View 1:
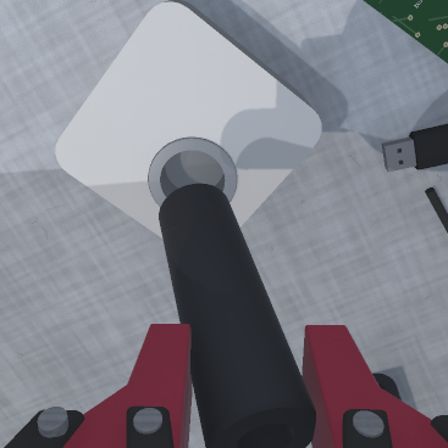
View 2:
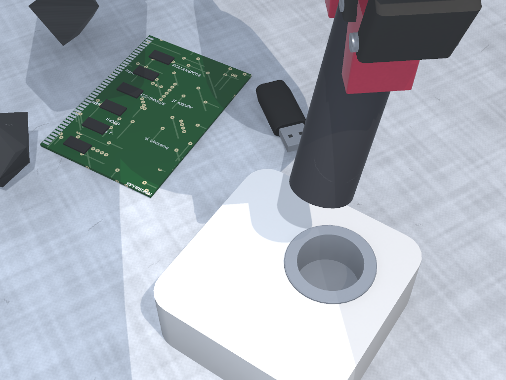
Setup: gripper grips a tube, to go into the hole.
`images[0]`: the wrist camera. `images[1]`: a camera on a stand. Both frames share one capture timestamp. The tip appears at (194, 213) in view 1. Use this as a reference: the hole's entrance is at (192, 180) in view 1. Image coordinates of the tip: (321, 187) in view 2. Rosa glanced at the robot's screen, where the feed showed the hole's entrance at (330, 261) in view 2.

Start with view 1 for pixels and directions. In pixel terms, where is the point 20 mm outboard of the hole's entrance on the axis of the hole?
(189, 202)
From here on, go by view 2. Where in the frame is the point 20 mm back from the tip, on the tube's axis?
(337, 136)
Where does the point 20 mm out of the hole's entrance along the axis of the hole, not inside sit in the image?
(335, 230)
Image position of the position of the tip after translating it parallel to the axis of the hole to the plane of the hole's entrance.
(314, 256)
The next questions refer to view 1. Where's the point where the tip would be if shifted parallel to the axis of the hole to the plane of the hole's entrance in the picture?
(199, 166)
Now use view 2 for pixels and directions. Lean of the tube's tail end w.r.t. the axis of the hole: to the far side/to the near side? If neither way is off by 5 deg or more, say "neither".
far side
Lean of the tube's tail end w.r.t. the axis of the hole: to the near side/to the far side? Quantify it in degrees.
16 deg to the far side
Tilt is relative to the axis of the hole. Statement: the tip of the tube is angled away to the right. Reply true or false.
false
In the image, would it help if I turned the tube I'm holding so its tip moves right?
Yes
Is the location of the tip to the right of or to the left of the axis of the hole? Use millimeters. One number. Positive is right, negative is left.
-6.3
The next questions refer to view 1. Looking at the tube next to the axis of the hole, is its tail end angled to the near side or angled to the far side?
far side
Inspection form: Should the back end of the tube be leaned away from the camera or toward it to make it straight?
The back end should be leaned 11° toward the camera.
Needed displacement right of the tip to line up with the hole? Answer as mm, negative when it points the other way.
-2.2
